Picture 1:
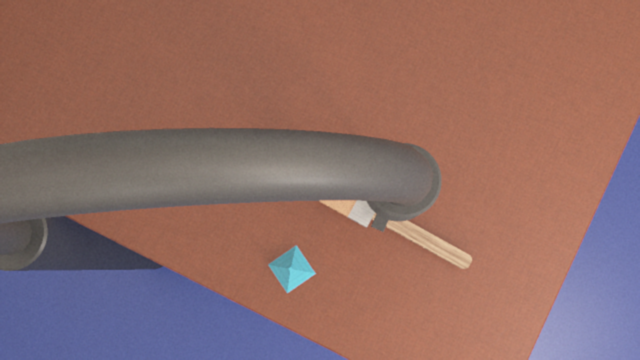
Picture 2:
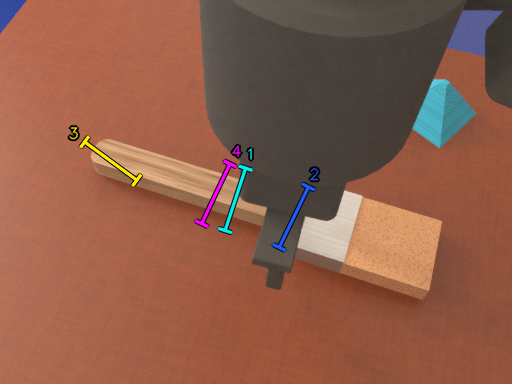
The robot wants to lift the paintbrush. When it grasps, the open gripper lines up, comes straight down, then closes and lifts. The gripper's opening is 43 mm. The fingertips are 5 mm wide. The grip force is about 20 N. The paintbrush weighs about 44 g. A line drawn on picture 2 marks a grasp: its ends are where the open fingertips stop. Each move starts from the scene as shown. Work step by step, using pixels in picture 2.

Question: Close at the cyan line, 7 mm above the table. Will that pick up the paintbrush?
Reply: Open fingertips: (225, 230) and (245, 168)
Way in: clear.
The fingers overlap it by 5 mm from their tips.
Width at the pads: 17 mm
Once gripped, the pads press on it head-on.
Weight: about 44 g
Center of mass: (291, 215), 33 mm horizontally from the middle of where it's gripped
The pads can hold that.
Answer: Yes

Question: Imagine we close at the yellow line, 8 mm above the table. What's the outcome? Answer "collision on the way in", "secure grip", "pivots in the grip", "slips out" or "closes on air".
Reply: Open fingertips: (84, 141) and (136, 180)
Way in: a finger hits the paintbrush at (141, 174).
Answer: collision on the way in
